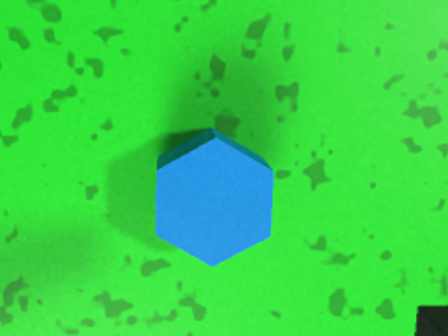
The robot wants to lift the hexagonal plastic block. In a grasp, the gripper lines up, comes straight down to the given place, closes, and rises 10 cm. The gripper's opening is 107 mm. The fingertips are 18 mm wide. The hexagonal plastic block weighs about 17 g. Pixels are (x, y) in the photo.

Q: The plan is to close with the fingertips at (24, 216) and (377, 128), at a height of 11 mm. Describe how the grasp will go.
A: It's held firmly, and lifts cleanly.
